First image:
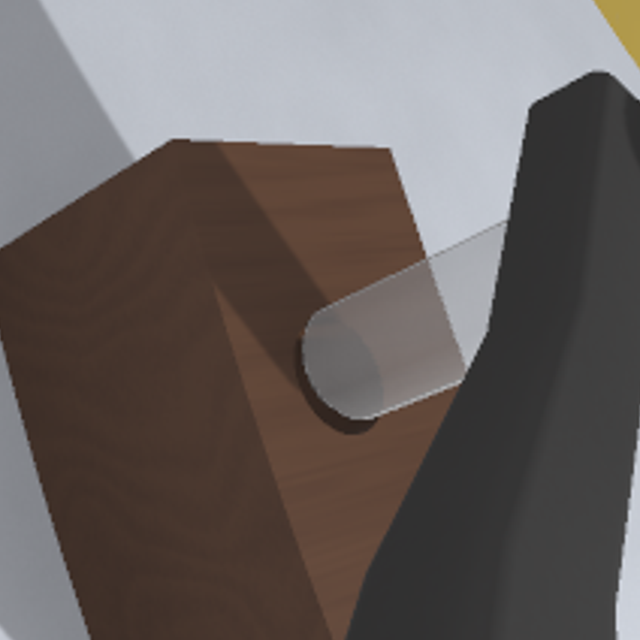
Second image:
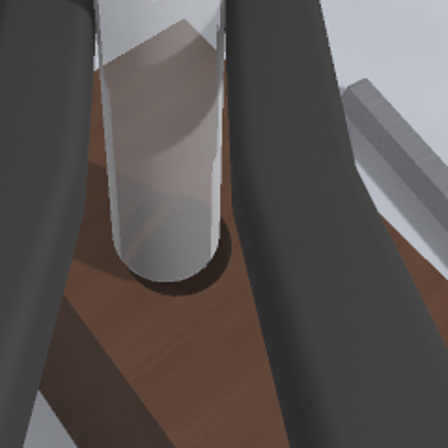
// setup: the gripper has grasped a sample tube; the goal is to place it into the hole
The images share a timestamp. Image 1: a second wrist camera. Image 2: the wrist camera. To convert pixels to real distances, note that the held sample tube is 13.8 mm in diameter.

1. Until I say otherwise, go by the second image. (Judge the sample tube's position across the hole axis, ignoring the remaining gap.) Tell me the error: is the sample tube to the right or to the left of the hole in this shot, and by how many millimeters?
To the left, 1.4 millimeters
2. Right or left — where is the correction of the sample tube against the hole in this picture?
Right
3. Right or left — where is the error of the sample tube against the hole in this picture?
Left
